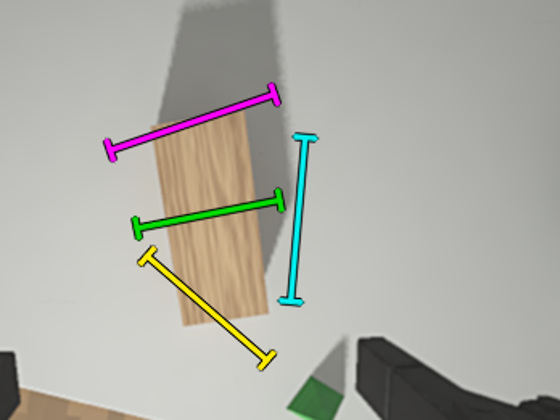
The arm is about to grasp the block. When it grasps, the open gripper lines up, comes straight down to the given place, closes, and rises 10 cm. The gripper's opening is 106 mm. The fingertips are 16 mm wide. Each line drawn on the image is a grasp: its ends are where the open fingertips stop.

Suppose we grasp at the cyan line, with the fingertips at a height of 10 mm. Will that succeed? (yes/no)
no
